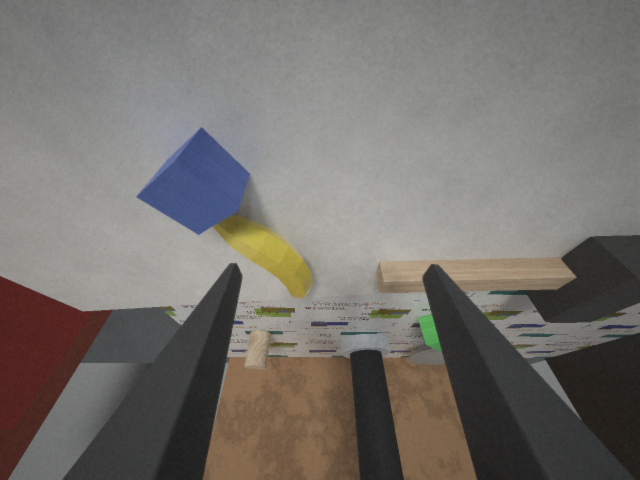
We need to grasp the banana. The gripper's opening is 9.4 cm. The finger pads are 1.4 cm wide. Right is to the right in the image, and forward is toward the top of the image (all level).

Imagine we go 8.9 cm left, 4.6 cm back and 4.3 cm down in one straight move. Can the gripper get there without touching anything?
No
